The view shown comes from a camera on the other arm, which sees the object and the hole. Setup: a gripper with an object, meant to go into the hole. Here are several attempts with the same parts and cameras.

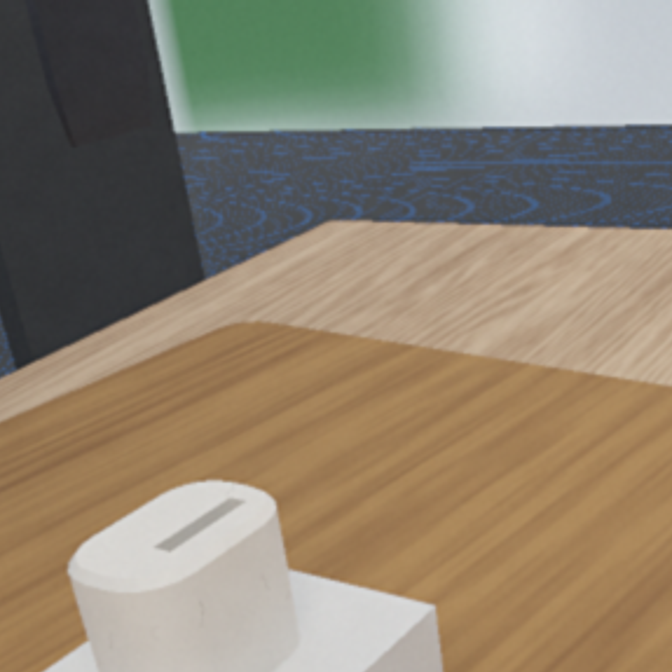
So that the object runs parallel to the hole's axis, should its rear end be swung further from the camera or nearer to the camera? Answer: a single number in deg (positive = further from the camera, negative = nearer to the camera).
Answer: 0
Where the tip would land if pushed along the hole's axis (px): (201, 524)
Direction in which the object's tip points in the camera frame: [0.11, 0.87, 0.49]

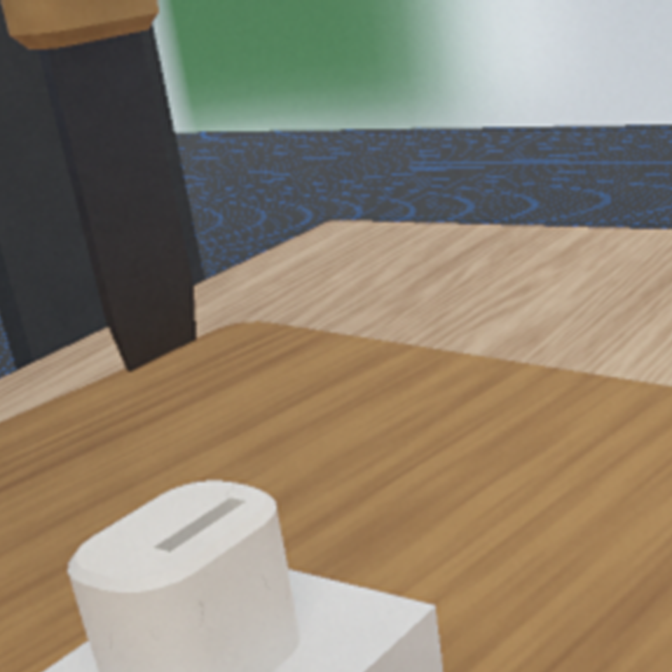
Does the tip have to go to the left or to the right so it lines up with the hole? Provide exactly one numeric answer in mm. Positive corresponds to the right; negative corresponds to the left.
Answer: 0.0
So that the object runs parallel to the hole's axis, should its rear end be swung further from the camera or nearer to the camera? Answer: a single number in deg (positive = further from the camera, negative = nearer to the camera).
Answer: 0
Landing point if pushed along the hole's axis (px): (201, 523)
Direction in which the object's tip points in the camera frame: [0.10, 0.87, 0.49]

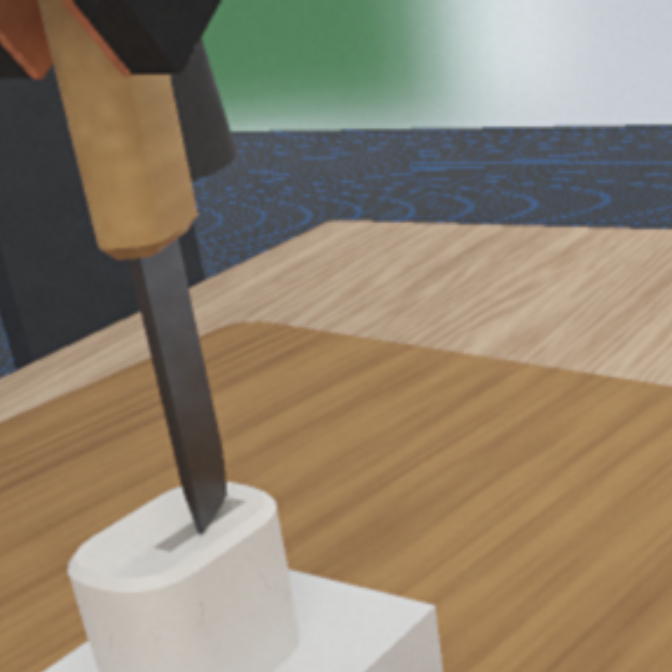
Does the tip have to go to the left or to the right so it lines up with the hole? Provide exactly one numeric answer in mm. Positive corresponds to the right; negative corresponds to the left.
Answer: -2.3
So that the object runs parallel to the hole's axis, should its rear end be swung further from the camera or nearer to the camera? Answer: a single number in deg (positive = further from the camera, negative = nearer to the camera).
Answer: -2
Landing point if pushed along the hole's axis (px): (214, 520)
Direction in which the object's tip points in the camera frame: [0.11, 0.88, 0.46]

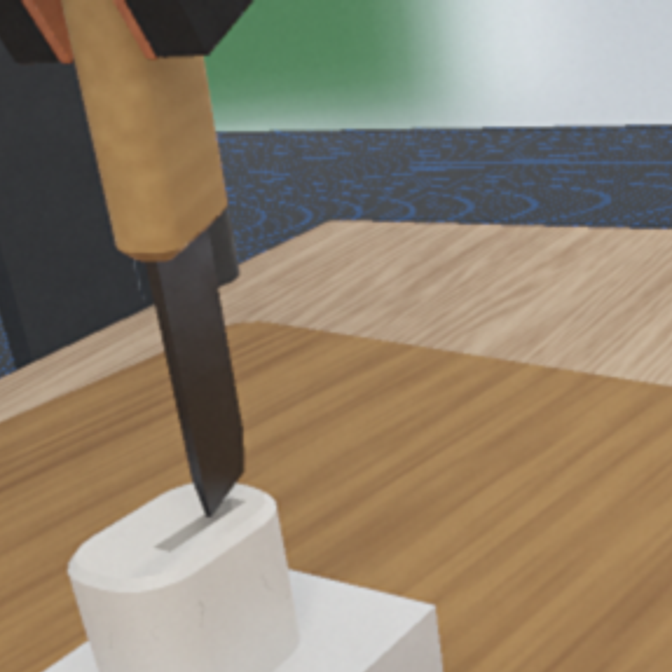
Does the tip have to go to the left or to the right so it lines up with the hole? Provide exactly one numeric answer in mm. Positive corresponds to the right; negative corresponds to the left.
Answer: -5.1
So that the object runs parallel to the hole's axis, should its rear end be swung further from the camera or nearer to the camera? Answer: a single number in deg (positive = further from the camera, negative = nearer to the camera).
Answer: 7
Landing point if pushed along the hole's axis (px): (228, 506)
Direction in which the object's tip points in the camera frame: [0.06, 0.80, 0.59]

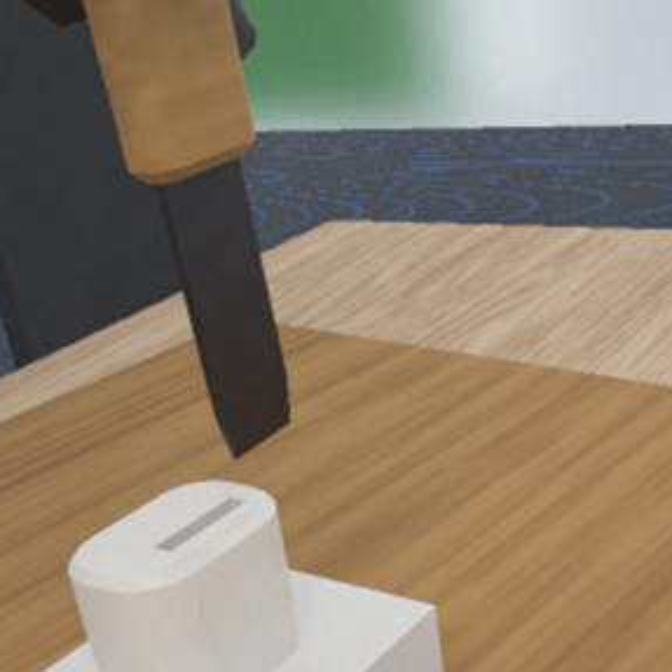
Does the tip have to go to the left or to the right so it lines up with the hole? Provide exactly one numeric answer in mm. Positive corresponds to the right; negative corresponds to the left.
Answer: -12.9
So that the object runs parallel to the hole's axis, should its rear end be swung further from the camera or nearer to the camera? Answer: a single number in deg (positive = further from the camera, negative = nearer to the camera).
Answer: 0
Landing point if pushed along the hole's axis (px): (273, 494)
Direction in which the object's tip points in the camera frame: [0.14, 0.85, 0.50]

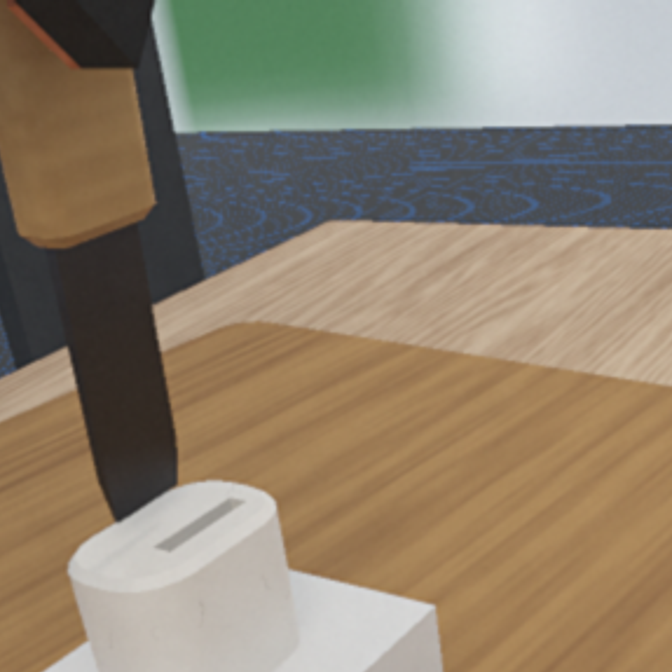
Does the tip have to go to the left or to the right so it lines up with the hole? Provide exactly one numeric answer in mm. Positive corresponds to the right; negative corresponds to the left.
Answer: 7.8
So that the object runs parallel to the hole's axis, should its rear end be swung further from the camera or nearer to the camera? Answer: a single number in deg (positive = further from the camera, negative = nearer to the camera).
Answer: 2
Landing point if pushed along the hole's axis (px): (153, 527)
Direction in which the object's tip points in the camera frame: [0.06, 0.86, 0.51]

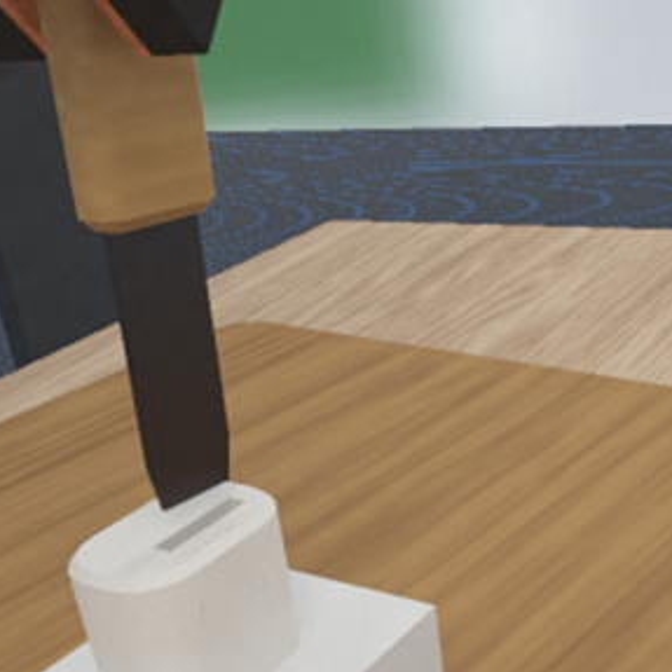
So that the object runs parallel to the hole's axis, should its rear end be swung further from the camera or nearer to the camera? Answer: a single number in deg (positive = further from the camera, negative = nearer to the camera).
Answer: -1
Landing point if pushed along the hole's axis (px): (200, 516)
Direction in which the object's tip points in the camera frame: [0.06, 0.89, 0.46]

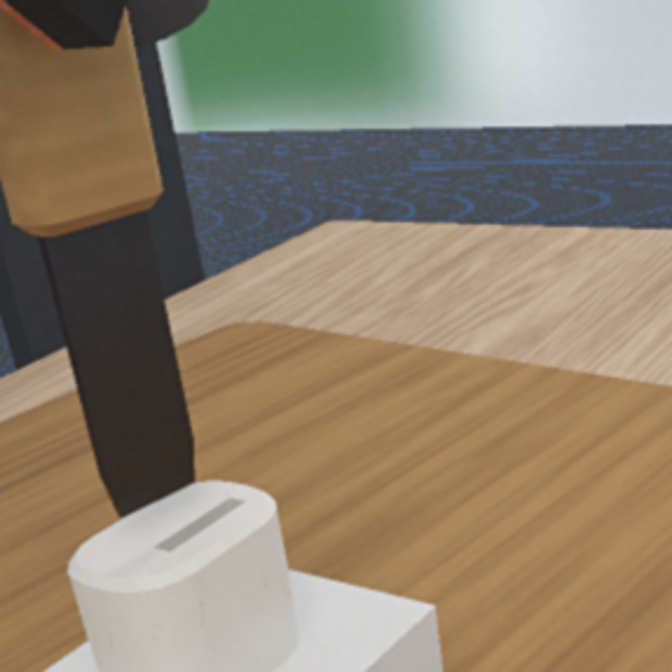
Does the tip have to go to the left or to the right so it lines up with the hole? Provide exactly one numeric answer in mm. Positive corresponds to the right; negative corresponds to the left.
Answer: 6.0
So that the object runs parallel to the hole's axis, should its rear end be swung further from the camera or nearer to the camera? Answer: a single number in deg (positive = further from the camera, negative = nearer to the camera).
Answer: 1
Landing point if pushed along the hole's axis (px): (166, 535)
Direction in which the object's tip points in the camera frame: [0.09, 0.86, 0.50]
